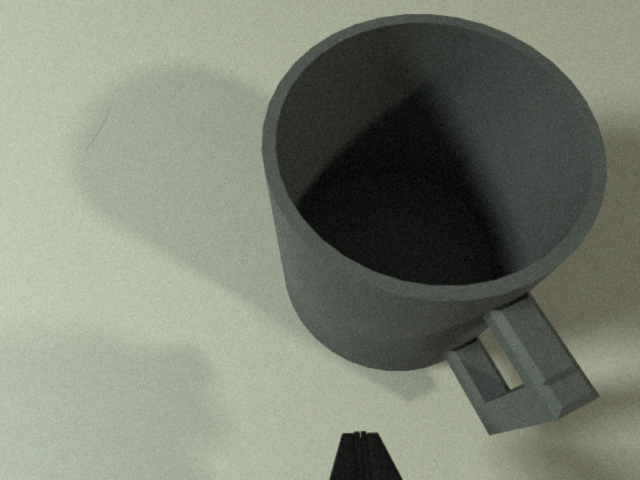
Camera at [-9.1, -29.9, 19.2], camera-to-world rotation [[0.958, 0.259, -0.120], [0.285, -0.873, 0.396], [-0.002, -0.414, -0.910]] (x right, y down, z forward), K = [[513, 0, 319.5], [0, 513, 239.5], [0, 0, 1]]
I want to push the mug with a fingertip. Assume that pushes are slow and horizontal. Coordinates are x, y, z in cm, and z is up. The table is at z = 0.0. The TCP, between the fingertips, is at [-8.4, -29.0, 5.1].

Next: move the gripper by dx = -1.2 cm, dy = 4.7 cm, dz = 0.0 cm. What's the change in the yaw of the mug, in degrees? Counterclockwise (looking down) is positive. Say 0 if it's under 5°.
-11
